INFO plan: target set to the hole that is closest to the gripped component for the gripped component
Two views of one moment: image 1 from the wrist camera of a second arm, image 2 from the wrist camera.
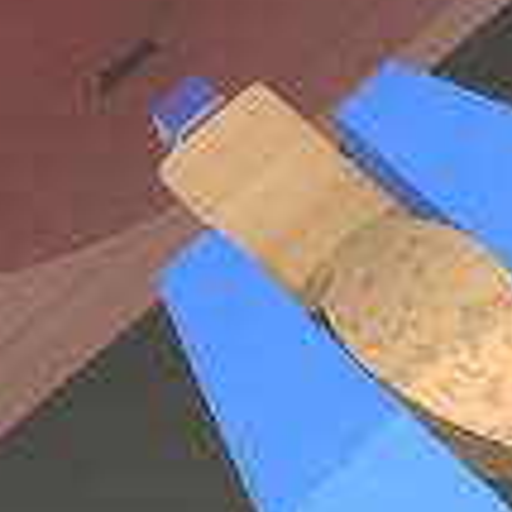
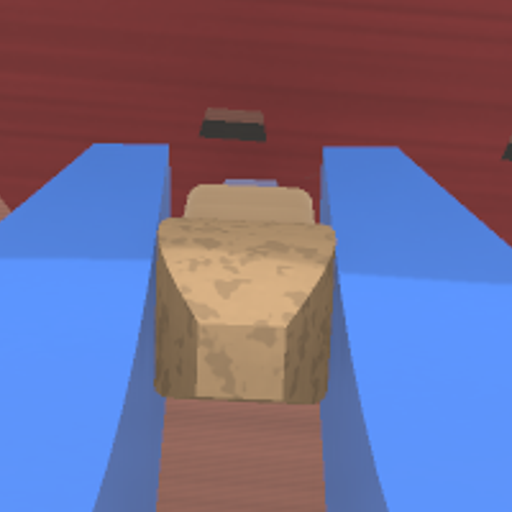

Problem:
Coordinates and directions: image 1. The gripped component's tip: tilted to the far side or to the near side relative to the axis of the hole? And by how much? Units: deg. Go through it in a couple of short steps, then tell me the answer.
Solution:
If it were straight, the gripped component would be seen about 66° from end-on
It's seen about 47° from end-on
Its back end leans 66 - 47 = 19° to the near side, so its tip points to the far side
Answer: far side, 19 degrees
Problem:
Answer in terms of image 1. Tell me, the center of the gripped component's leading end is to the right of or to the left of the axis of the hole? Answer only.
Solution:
right
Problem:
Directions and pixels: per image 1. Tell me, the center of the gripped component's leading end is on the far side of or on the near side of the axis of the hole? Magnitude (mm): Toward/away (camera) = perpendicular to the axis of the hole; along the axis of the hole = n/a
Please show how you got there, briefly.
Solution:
Image 1: tip at [178, 101], hole at [127, 64]
Image 2: tip at [250, 193], hole at [233, 124]
Let g be the gap along the axis, d the offset away from image 1's camera, and s the offset to the right in image 1
s ≈ 0.8 mm
In image 1 it looks 4.5 mm out along the axis: 0.91 g + 0.42 d = 4.5
In image 2 it looks 5.8 mm out along the axis: 0.5 g + 0.86 d - 0.15 s = 5.8
Solving: g = 2.4 mm, d = 5.5 mm
Answer: far side, 5.5 mm
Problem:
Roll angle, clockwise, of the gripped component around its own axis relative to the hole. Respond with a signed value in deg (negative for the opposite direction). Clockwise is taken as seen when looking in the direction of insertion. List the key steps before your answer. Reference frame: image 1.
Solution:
Across its tip, its midline runs from [152, 124] to [205, 79]
Matched to the hole, that would run from [151, 123] to [205, 80]
So it's rolled about 2° counterclockwise
Answer: -2
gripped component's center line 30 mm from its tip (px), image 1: [421, 323]
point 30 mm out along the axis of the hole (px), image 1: [406, 349]
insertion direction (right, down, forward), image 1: [-0.68, -0.70, 0.21]
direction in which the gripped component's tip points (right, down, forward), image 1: [-0.61, -0.59, 0.53]
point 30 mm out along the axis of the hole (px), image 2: [224, 343]
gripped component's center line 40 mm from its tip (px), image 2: [241, 341]
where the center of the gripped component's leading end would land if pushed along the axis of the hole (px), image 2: [251, 178]
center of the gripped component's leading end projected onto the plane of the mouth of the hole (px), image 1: [157, 80]
